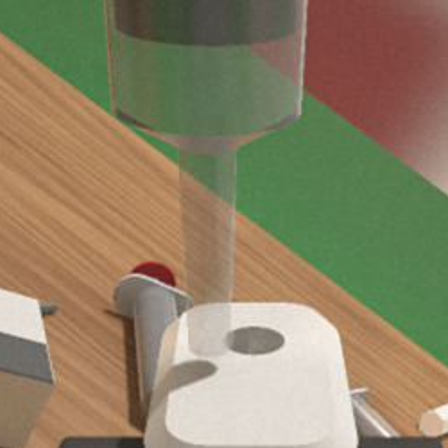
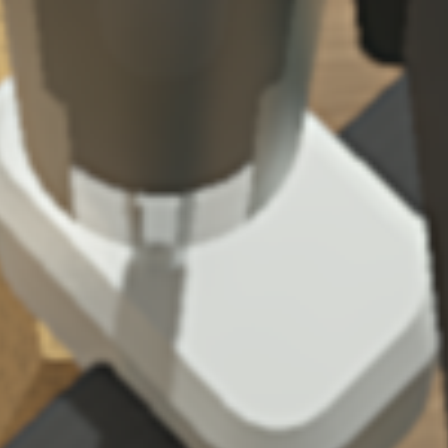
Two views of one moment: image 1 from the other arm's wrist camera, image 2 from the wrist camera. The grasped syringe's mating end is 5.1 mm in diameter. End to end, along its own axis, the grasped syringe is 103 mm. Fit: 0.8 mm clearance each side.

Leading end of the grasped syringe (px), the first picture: (209, 347)
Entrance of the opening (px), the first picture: (254, 340)
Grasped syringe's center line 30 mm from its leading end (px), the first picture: (205, 9)
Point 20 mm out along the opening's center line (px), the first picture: (254, 145)
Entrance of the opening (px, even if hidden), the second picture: (155, 147)
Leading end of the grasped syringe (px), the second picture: (159, 240)
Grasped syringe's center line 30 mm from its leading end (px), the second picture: (162, 57)
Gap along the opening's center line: 2.0 mm
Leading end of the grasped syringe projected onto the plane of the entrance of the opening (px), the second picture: (160, 250)
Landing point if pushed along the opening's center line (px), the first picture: (209, 364)
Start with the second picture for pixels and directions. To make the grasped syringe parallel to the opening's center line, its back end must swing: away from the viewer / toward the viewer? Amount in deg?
Away, 1 degree
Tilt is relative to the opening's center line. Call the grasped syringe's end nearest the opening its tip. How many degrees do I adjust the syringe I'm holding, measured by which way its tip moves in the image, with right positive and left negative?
2°
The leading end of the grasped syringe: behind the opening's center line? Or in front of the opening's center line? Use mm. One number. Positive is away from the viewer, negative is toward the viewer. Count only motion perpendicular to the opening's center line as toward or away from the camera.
-7.0
